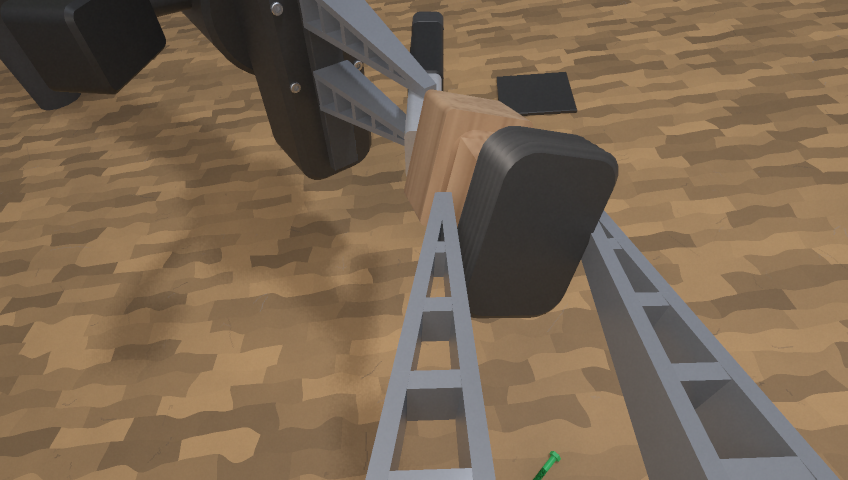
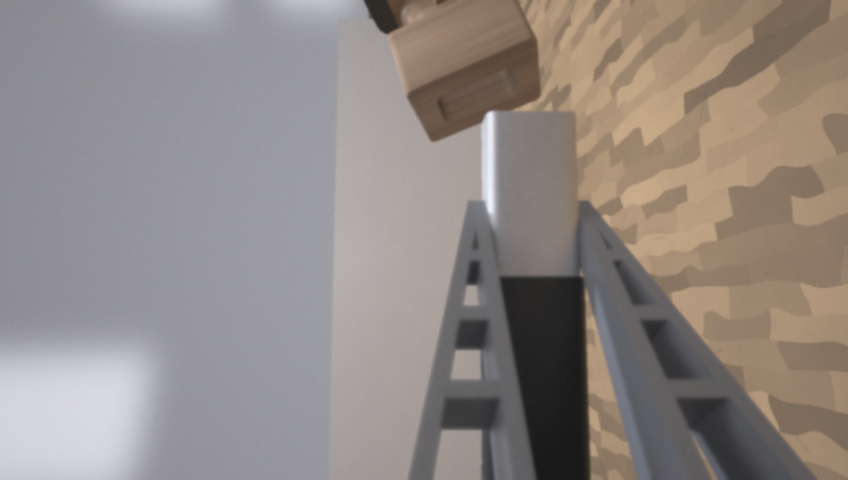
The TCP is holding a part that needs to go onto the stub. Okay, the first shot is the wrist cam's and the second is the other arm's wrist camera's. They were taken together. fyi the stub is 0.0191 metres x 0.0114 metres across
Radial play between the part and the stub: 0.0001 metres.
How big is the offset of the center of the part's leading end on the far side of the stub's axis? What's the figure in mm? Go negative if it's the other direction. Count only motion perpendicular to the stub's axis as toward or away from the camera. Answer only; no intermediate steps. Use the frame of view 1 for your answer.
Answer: -9.5
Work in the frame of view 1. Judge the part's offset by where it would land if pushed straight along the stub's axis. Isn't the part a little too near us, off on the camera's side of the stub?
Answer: Yes
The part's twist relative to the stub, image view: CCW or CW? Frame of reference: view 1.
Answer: CW
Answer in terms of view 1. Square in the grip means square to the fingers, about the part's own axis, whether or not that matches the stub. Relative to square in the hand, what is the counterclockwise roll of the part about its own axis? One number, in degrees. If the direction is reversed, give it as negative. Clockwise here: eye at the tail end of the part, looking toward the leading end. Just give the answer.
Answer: -12
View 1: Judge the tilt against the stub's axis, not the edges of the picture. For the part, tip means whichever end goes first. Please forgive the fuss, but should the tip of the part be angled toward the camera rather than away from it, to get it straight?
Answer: Yes
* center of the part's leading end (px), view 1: (451,149)
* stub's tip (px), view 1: (422,156)
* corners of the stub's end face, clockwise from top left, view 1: (403,130), (441,131), (440,179), (406,179)
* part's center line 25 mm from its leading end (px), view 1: (485,186)
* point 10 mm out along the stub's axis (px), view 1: (422,177)
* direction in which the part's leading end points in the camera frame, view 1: [-0.26, -0.52, 0.81]
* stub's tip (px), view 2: (526,120)
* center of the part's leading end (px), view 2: (478,96)
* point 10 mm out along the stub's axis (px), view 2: (525,76)
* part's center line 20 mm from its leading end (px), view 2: (454,36)
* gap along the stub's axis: 8.8 mm
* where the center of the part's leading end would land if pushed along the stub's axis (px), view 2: (478,132)
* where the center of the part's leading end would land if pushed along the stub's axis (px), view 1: (451,131)
